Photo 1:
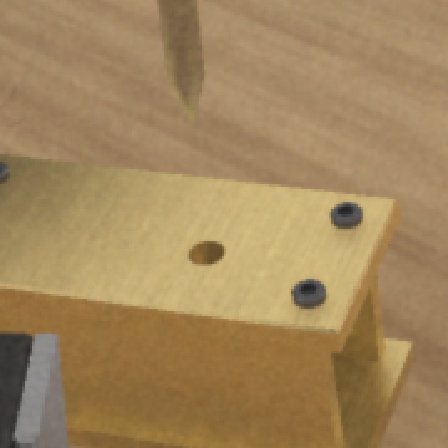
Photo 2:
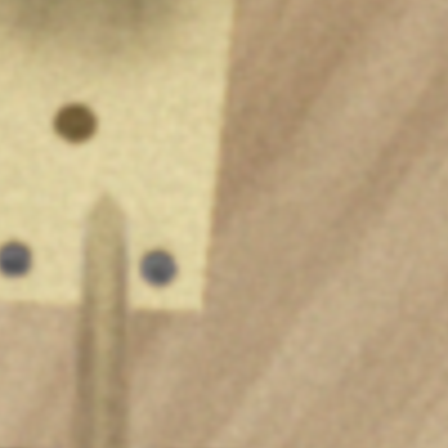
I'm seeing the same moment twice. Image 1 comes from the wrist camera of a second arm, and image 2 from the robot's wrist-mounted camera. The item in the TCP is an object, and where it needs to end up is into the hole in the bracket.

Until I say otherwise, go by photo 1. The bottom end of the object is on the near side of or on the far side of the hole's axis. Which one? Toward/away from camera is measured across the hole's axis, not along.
Far side

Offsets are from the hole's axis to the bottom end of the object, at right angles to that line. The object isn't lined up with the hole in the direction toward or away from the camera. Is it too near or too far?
Too far

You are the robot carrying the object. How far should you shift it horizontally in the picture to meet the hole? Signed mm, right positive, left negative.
-1.6 mm

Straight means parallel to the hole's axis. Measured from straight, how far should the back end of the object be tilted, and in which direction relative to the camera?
4°, away from the camera
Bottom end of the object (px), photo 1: x=191, y=121
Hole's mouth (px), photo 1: x=206, y=253
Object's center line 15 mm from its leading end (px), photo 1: x=178, y=13
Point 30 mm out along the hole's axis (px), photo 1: x=162, y=50
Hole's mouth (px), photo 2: x=75, y=123
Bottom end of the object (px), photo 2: x=106, y=192
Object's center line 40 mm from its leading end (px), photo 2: x=100, y=430
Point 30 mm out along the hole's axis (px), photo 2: x=74, y=238
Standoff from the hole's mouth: 0.0183 m
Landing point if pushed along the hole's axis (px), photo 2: x=104, y=126
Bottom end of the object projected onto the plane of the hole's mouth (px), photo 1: x=216, y=238

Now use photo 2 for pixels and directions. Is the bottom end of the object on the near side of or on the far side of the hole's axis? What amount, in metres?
Far side, 0.0004 m

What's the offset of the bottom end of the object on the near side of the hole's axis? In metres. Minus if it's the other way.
-0.0004
